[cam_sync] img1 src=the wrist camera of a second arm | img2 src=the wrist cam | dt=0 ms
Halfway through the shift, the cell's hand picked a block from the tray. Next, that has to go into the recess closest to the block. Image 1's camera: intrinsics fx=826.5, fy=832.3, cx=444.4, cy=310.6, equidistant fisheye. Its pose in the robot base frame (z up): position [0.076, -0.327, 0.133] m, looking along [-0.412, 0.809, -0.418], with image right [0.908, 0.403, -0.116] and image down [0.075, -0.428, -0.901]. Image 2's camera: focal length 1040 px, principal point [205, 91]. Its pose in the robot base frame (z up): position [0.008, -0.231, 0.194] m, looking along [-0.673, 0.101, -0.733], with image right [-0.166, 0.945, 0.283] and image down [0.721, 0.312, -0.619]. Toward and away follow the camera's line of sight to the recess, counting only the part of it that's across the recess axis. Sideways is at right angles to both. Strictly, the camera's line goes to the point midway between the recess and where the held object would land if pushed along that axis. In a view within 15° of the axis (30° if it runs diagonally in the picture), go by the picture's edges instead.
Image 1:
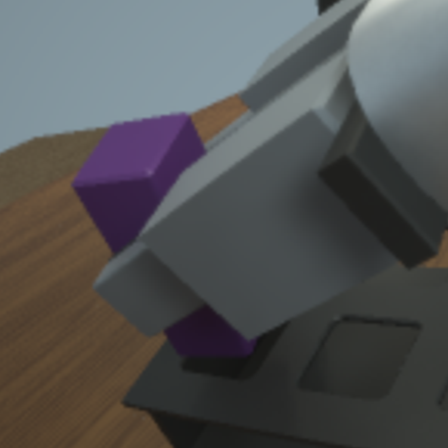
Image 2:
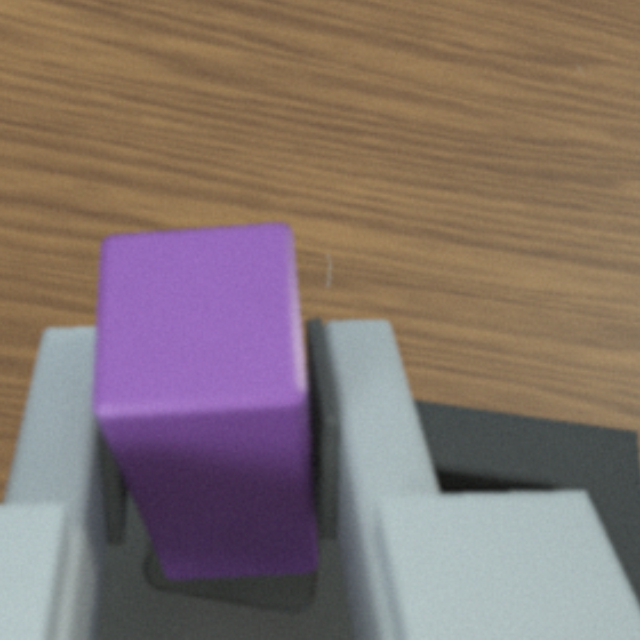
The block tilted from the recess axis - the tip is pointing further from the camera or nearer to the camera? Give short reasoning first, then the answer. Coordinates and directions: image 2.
Tip at [238, 499]
50 mm back along its center line: [199, 323]
If it were straight, that would be at [239, 304]
The difference has a component of 18.9 px nearer to the camera
At about 8.63 px/mm, that's 18.9 / 8.63 = 2.2 mm
Its tail end leans asin(2.2 / 50) = 3° that way, so its tip points further from the camera
Final answer: Further

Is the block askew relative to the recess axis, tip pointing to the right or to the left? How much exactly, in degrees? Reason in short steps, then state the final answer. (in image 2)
Tip at [238, 499]
50 mm back along its center line: [199, 323]
If it were straight, that would be at [239, 304]
The difference has a component of 39.8 px to the left
At about 9.85 px/mm, that's 39.8 / 9.85 = 4.0 mm
Its tail end leans asin(4.0 / 50) = 5° that way, so its tip points to the right
Final answer: Right, 5°

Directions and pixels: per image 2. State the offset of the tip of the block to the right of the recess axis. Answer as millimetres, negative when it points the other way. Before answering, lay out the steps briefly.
Tip at [238, 499], recess at [238, 513]
Gap along the axis ≈ 5.0 mm
Pushed straight in, it lands at [238, 514]
Its miss has a component of 0.5 px to the right
Scale that way ≈ 7.12 px/mm
Offset = 0.5 / 7.12 = 0.1 mm
Final answer: 0.1

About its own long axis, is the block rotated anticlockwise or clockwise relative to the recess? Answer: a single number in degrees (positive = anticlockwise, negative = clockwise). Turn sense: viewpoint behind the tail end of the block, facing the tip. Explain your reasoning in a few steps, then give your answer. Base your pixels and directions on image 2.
Across its tip, its midline runs from [171, 503] to [306, 496]
Matched to the recess, that would run from [172, 491] to [306, 508]
So it's rolled about 10° anticlockwise
Final answer: 10

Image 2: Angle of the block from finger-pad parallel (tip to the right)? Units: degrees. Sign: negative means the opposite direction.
5
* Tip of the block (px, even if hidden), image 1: [227, 324]
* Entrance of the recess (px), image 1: [235, 339]
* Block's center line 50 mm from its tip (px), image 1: [134, 157]
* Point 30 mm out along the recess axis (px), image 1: [183, 242]
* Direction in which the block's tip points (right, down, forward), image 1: [0.21, 0.67, 0.71]
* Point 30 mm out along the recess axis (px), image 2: [238, 416]
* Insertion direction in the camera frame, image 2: [0.02, 0.69, 0.73]
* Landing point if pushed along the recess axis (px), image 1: [235, 339]
